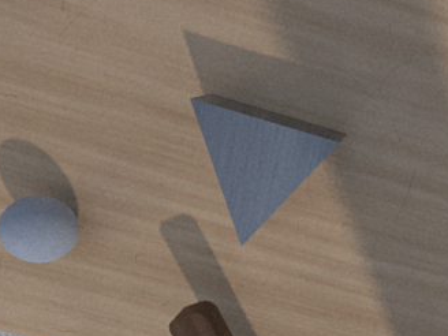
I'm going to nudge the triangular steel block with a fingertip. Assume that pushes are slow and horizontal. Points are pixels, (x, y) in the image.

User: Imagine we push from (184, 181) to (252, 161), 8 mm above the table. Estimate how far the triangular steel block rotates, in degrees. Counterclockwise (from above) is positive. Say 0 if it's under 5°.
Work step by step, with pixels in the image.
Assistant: In the image, it goes mostly right.
The center of mass is at (264, 159). Projected to the push's height, it's at (268, 157).
The push's line passes through the center of mass.
Pushing right, through the center of mass, slides it with almost no turn.
Answer: 0
